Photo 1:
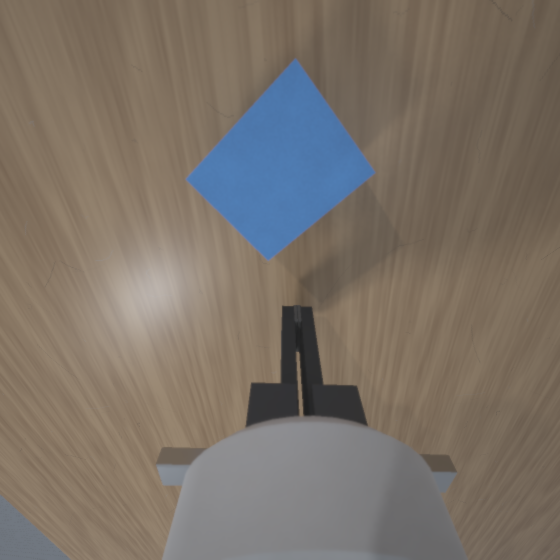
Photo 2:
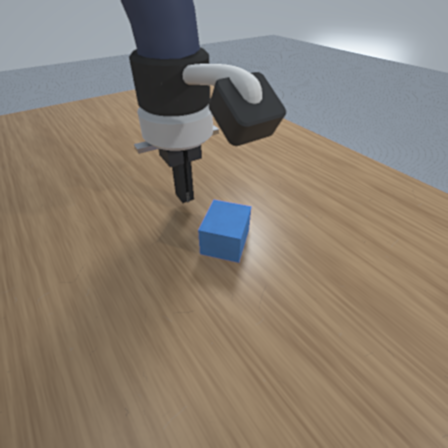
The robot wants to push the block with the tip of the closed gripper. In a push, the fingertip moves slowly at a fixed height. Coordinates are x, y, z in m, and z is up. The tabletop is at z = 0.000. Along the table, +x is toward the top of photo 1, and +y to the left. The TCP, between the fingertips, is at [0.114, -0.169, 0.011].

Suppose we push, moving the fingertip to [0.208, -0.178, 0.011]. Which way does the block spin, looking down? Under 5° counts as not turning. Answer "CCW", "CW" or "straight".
CCW
